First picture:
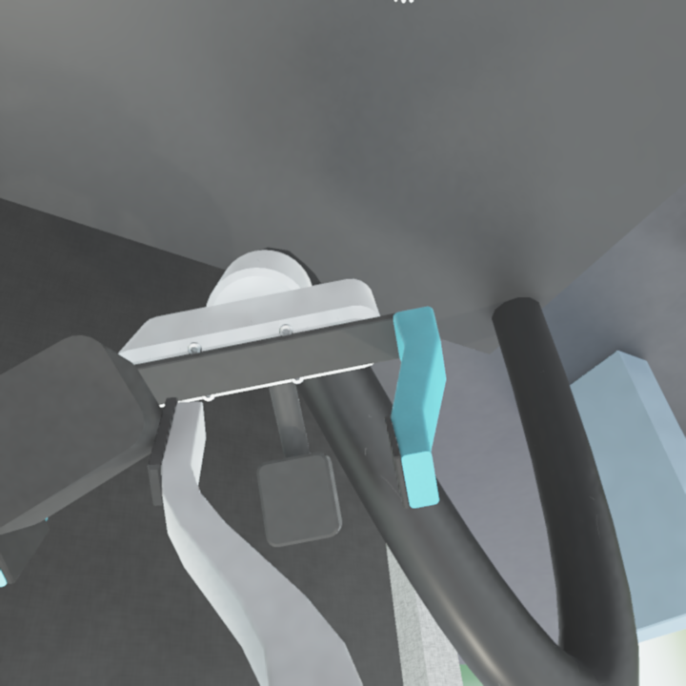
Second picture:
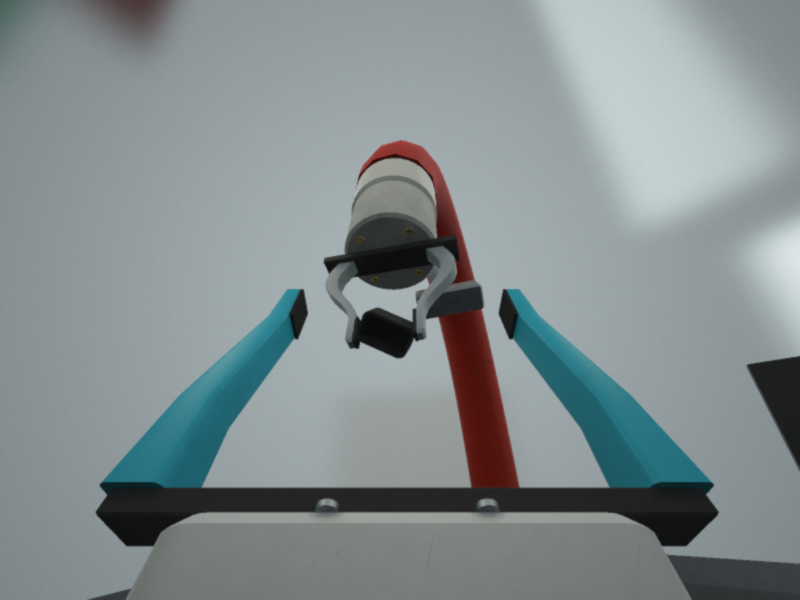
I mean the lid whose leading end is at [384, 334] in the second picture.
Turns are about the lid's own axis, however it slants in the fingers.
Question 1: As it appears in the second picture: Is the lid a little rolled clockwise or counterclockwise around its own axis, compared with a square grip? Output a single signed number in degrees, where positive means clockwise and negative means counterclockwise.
31
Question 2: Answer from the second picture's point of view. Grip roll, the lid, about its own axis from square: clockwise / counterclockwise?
Clockwise
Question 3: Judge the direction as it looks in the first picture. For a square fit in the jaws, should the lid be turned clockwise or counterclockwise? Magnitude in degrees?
Clockwise, 31 degrees
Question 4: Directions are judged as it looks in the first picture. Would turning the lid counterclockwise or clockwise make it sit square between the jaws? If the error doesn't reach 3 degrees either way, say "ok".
Clockwise
